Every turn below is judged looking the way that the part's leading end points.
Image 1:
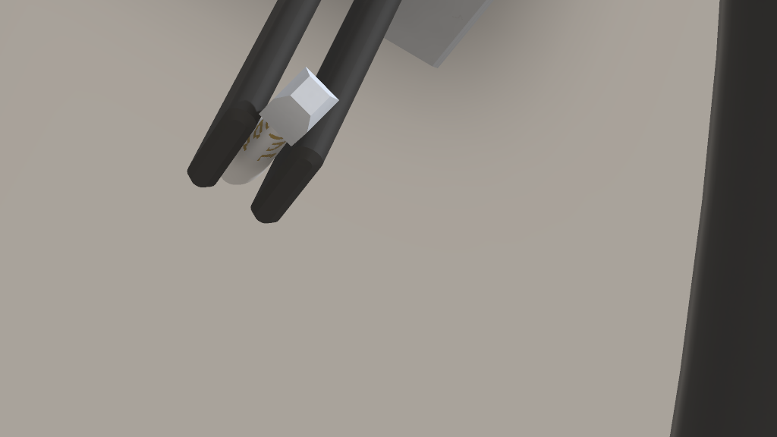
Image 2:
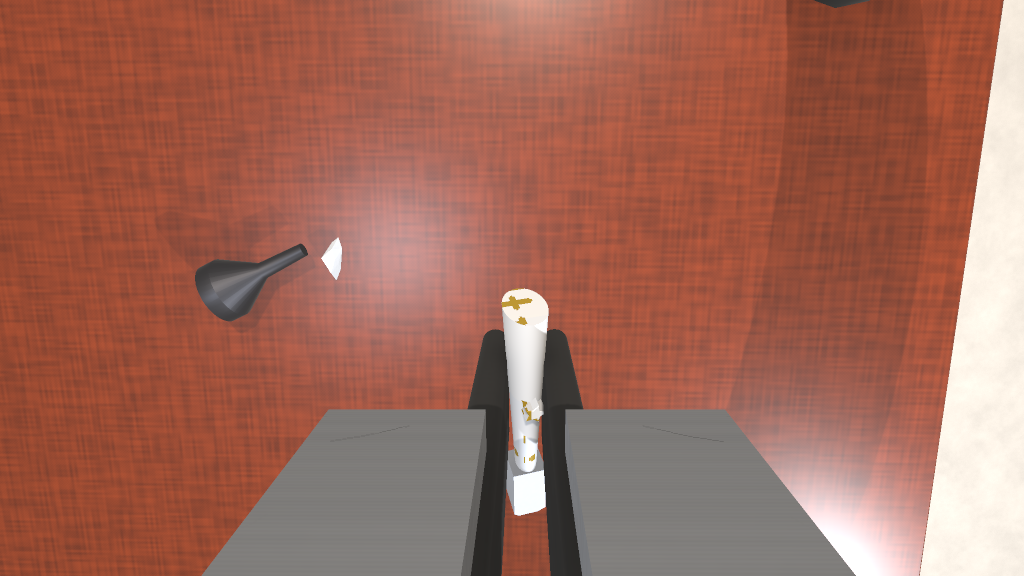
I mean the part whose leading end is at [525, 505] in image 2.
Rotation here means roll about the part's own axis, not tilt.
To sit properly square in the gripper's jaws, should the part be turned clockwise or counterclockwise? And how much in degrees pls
Clockwise, 16°
